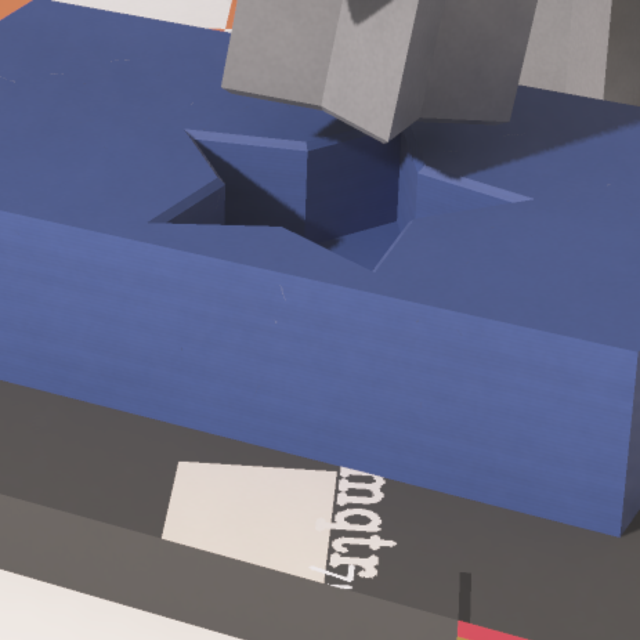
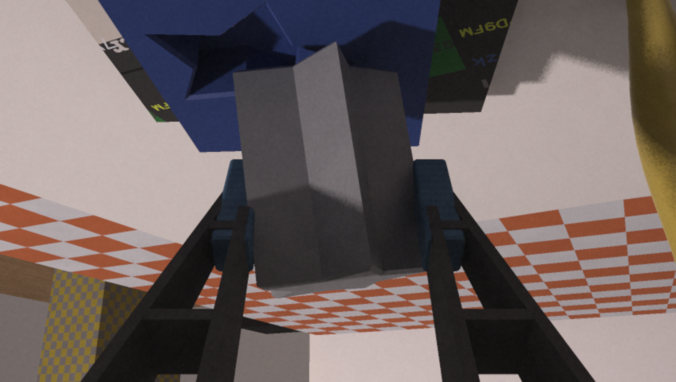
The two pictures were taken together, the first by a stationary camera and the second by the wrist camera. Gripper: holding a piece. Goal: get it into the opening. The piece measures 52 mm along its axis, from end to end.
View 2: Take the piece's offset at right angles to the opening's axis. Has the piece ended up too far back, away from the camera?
No

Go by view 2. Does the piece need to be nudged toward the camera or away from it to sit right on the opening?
Away from it

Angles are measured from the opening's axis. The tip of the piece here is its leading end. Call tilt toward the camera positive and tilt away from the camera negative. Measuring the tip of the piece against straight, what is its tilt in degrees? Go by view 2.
+5.1°

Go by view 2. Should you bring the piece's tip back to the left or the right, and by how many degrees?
The right, 8.7°

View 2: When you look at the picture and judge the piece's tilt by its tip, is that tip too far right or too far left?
The tip is too far left.

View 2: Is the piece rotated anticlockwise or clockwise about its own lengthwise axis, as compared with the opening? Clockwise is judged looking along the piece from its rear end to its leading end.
Clockwise

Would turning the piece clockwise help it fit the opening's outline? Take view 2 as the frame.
No.

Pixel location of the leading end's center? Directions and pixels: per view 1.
x=355, y=95

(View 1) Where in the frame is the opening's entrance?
x=328, y=185

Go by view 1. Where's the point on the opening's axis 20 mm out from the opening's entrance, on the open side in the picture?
x=333, y=49

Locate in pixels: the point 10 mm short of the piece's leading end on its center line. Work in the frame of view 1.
x=369, y=28

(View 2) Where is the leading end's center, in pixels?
x=311, y=81

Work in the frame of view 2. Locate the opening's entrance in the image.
x=250, y=67

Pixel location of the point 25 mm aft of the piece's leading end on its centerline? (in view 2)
x=324, y=174

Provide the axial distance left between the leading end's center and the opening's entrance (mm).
6.9

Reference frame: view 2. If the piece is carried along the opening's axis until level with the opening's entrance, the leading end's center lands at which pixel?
x=311, y=58

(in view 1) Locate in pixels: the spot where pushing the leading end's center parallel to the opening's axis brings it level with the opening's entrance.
x=354, y=139

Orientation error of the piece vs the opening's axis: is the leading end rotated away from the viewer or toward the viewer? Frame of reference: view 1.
Toward

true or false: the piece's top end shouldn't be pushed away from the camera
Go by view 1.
true
